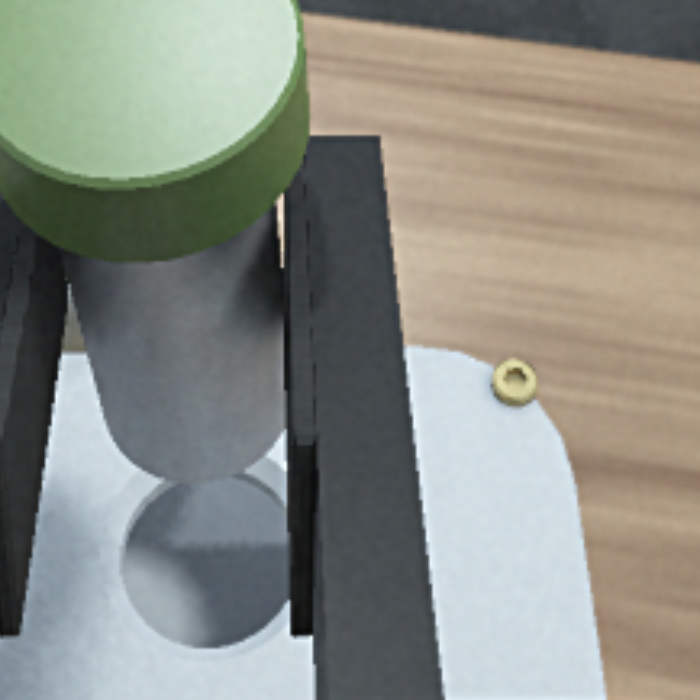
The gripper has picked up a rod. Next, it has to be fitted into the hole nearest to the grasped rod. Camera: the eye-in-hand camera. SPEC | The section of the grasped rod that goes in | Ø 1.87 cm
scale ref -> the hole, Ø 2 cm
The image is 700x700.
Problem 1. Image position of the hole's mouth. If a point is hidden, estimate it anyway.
(208, 546)

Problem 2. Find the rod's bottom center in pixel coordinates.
(198, 389)

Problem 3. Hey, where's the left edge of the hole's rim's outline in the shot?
(119, 560)

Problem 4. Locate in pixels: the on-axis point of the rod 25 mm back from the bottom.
(171, 243)

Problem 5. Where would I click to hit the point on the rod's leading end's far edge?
(187, 303)

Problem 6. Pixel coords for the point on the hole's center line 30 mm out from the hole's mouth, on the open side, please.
(192, 414)

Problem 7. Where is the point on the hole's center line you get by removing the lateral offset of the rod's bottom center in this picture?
(188, 388)

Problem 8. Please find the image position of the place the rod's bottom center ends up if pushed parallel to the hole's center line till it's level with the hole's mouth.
(217, 546)

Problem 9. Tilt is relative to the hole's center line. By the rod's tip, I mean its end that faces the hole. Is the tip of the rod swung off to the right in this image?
Yes.

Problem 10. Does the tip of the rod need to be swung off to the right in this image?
No.

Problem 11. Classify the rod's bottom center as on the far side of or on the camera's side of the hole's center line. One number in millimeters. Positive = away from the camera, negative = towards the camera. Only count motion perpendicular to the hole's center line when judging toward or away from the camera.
-0.2

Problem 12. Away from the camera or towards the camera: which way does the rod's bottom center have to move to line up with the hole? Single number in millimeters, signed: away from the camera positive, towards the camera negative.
0.2

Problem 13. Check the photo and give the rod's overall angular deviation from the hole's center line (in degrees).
1.8
